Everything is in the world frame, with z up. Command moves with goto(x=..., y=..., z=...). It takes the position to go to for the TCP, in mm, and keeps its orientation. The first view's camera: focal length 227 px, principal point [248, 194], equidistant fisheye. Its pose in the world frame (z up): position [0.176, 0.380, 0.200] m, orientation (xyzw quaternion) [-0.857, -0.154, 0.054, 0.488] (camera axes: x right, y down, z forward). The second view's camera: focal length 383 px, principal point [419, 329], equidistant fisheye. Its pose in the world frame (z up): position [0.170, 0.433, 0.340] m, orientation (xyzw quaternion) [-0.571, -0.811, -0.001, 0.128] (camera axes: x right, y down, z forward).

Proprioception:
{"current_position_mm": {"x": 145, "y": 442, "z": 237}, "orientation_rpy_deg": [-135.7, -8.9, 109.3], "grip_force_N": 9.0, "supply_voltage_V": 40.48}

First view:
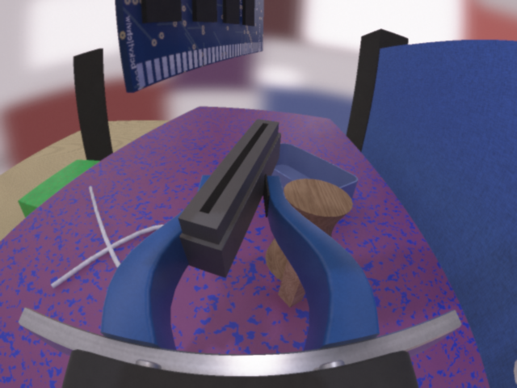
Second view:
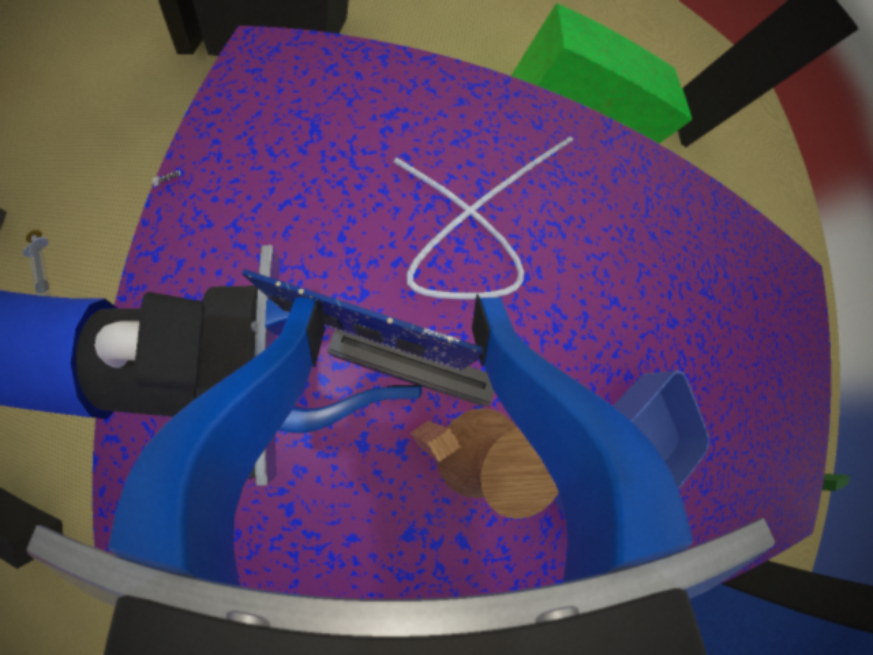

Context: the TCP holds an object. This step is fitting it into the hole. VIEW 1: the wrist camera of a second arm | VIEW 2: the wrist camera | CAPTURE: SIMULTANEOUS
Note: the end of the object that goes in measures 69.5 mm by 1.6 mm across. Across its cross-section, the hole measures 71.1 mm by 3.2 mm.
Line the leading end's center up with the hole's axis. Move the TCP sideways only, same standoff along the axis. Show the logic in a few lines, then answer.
Now at {"x": 145, "y": 442, "z": 237}
Move by {"x": -1, "y": 18, "z": 3}
x: 145 - 1 = 144
y: 442 + 18 = 460
z: 237 + 3 = 240
Answer: goto(x=144, y=460, z=240)
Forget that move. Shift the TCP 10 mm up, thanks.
goto(x=145, y=442, z=247)
